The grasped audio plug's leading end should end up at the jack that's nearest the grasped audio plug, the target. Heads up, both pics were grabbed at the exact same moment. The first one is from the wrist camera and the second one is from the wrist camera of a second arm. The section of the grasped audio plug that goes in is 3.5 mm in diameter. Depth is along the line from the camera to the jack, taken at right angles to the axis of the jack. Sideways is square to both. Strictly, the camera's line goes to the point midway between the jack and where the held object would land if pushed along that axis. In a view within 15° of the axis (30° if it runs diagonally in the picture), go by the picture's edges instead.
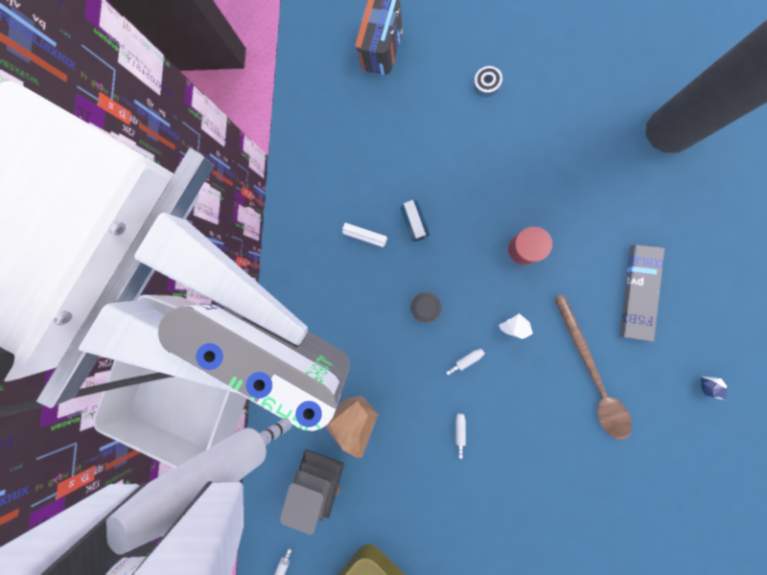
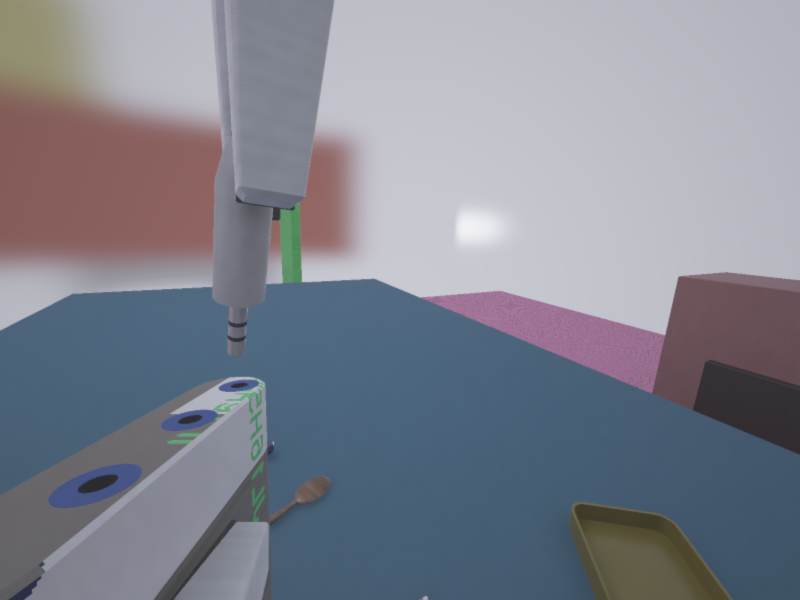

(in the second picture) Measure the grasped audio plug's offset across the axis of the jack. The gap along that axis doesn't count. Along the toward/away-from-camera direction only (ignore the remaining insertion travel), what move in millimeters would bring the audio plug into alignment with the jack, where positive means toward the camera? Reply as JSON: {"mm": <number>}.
{"mm": -4.3}
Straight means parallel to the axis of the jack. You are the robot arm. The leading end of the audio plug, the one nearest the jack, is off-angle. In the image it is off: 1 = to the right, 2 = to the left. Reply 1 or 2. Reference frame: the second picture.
2
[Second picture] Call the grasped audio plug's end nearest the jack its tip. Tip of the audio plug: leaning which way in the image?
Left
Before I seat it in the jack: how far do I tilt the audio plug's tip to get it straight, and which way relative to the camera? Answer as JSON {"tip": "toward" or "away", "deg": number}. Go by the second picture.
{"tip": "toward", "deg": 23}
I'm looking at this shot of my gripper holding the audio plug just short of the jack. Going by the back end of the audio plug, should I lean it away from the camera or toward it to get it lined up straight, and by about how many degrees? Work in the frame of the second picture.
Away from the camera, 23°
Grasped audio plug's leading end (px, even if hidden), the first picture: (287, 422)
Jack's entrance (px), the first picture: (308, 413)
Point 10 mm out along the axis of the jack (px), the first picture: (301, 427)
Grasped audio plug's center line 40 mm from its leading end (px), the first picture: (137, 521)
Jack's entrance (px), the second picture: (239, 385)
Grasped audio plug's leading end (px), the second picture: (236, 353)
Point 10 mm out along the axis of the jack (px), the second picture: (237, 343)
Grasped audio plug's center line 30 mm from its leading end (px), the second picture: (243, 218)
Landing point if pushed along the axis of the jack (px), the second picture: (237, 391)
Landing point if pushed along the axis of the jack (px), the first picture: (295, 411)
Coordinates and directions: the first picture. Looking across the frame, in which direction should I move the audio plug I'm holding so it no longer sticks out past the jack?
To the right.
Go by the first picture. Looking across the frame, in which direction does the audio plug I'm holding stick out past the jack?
To the left.
